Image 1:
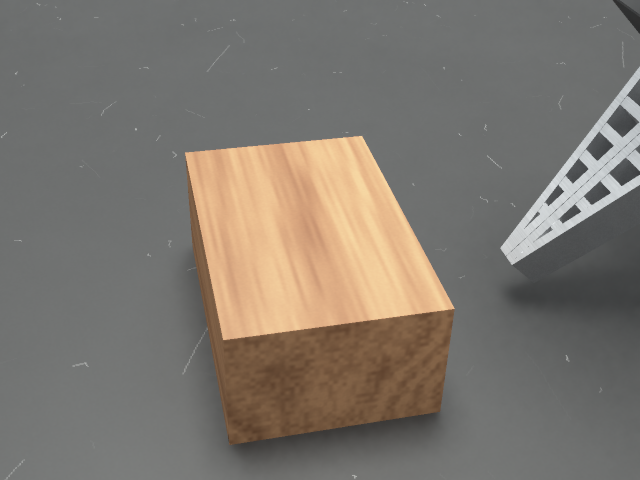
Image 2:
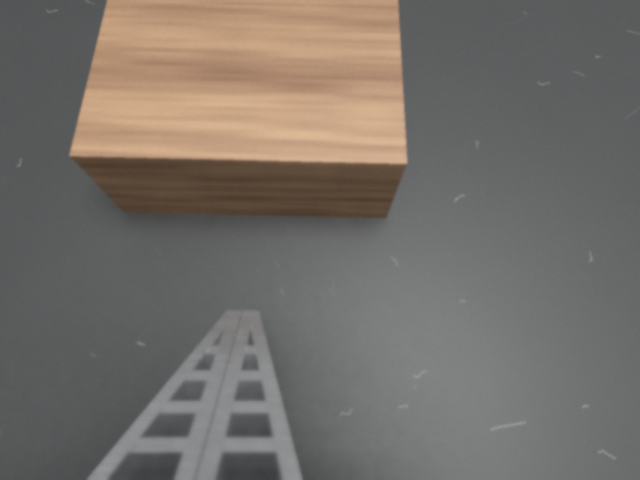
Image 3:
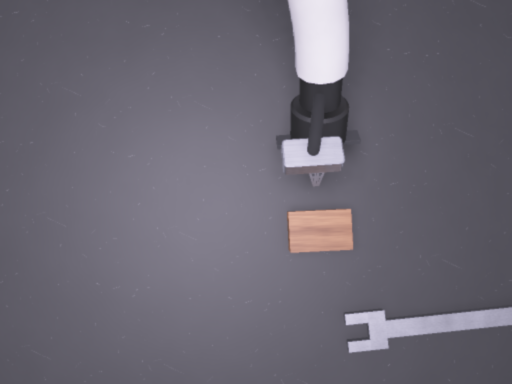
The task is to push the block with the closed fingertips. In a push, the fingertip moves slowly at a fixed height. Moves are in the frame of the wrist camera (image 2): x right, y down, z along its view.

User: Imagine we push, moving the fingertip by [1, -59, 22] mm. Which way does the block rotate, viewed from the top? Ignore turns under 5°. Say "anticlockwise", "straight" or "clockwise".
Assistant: straight

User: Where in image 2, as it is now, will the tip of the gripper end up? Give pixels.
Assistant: [257, 129]

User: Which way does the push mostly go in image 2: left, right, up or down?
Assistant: up

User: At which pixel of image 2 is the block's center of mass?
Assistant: [254, 111]

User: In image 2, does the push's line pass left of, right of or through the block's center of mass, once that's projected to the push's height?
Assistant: Through it
